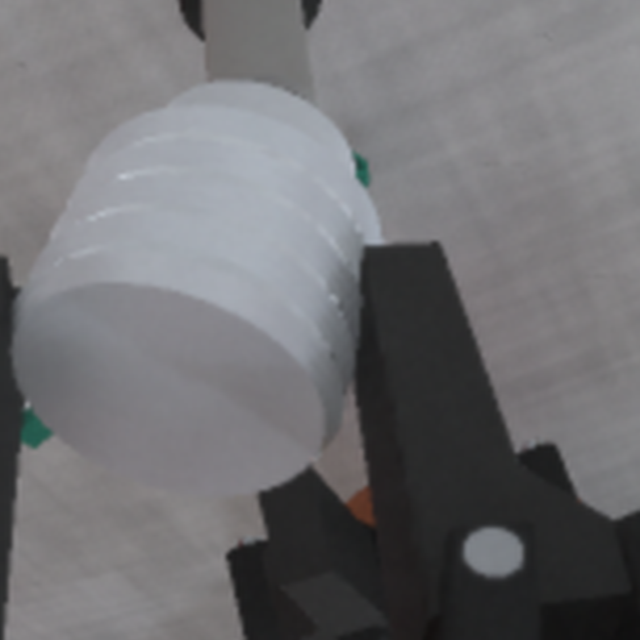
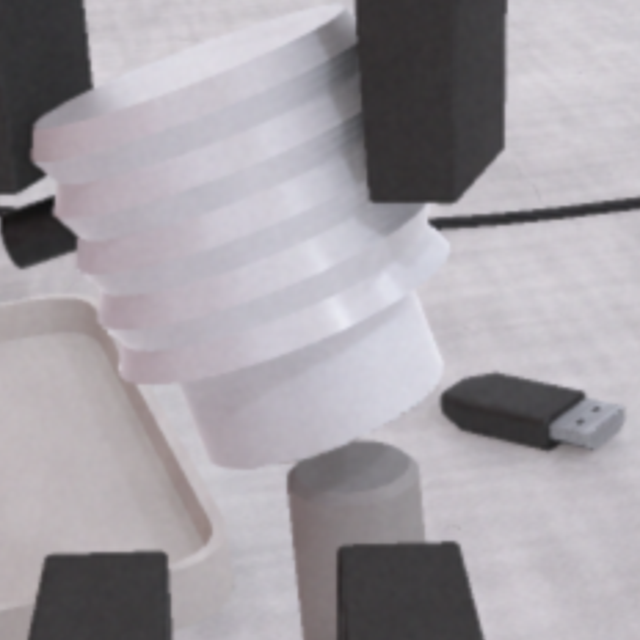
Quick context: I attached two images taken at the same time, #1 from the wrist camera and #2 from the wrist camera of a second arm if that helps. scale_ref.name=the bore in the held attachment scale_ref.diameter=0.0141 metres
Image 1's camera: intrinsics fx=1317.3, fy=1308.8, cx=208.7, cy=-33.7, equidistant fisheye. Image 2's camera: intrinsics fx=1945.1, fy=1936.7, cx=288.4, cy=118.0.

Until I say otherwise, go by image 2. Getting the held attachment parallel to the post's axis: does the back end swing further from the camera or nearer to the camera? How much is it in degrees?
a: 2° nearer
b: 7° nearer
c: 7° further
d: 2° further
b
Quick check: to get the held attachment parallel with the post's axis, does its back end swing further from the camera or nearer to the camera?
Nearer
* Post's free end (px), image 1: (264, 122)
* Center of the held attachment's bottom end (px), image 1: (252, 164)
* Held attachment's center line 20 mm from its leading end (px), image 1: (207, 284)
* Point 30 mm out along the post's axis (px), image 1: (284, 309)
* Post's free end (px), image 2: (352, 466)
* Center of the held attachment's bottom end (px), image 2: (325, 411)
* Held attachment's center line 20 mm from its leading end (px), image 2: (250, 221)
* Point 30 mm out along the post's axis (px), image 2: (324, 173)
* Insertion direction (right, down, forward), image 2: [0.09, 0.96, 0.27]
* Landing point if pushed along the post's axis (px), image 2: (331, 469)
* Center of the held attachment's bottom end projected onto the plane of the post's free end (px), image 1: (249, 130)
